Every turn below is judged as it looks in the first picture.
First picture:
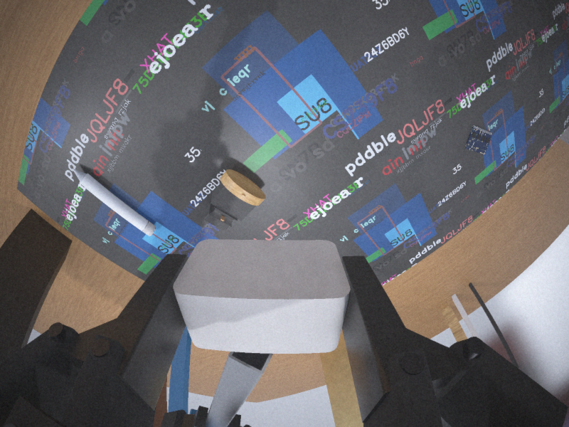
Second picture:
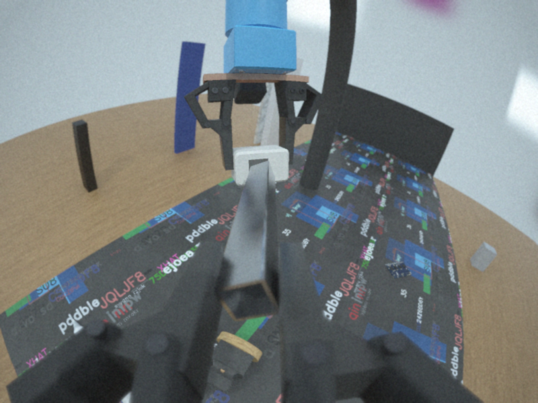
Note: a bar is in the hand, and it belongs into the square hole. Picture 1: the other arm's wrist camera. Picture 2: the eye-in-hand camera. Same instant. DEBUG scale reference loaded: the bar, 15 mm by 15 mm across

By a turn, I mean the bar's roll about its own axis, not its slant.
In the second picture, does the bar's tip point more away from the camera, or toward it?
away
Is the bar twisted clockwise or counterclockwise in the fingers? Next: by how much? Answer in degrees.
19 deg clockwise
